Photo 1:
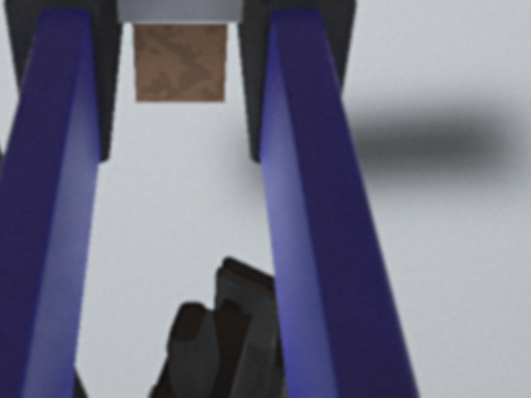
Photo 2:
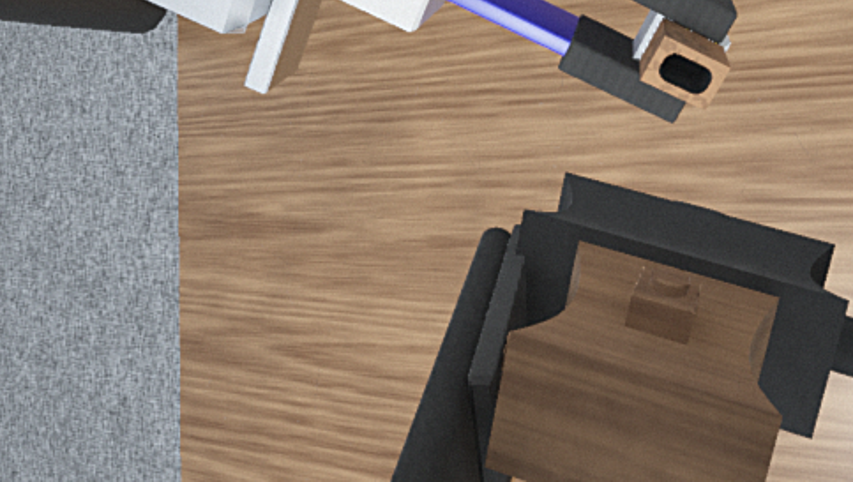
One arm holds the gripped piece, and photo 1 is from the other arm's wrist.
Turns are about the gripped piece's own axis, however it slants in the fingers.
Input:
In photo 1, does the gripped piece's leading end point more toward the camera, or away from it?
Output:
Toward

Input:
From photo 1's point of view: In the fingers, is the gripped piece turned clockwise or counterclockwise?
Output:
Counterclockwise

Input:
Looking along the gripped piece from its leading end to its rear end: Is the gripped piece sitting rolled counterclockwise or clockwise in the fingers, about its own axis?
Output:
Counterclockwise
